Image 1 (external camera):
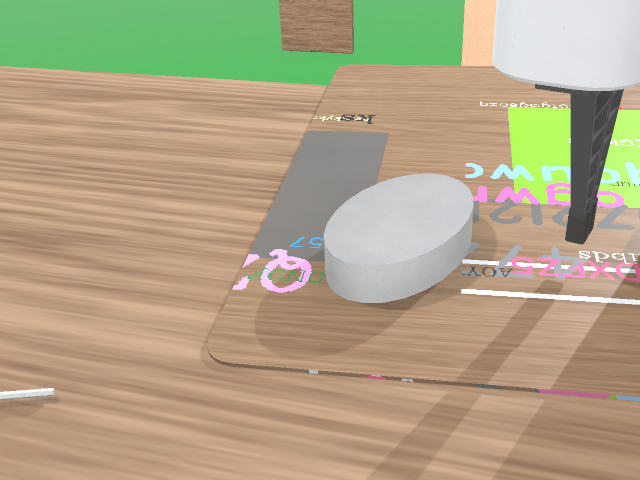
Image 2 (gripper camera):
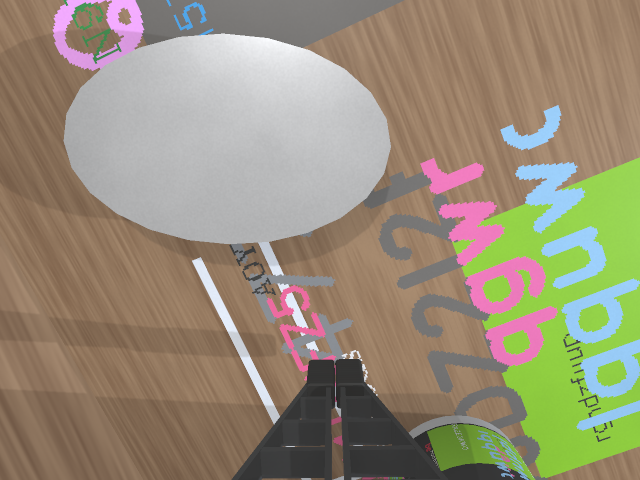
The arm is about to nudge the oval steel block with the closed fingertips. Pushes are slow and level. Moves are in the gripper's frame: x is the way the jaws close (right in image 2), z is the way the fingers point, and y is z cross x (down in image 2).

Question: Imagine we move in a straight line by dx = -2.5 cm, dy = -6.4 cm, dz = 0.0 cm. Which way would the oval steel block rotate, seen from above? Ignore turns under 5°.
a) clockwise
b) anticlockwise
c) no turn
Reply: c

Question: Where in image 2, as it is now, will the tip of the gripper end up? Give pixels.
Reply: (251, 189)

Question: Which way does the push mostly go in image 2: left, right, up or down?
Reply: up

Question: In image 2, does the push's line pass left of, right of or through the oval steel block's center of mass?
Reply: Through it
